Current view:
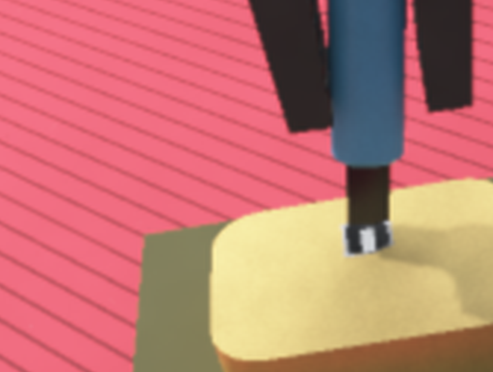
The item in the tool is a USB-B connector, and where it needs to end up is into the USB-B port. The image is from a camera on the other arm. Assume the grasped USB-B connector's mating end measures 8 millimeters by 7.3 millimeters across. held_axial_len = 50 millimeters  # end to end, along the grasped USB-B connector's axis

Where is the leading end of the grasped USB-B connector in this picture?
(368, 213)

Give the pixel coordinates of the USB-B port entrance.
(367, 237)

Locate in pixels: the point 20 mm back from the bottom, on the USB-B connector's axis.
(367, 101)

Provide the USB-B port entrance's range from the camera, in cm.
19.6 cm

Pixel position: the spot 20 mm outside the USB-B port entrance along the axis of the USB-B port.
(350, 137)

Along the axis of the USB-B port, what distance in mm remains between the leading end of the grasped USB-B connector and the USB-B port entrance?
4.1 mm

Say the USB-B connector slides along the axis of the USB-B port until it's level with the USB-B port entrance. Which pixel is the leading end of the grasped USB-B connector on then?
(371, 232)

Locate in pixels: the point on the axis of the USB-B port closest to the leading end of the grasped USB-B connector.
(364, 218)

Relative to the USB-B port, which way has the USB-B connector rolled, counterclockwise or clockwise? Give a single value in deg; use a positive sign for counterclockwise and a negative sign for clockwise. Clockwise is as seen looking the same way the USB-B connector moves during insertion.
-2

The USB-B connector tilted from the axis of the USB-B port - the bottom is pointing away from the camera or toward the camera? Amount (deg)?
7° toward

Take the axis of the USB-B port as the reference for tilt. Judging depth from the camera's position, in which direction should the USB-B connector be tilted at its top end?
Toward the camera's position

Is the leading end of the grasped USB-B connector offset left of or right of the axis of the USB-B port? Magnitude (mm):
0.8 mm right

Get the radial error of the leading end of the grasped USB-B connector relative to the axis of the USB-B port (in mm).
1.2
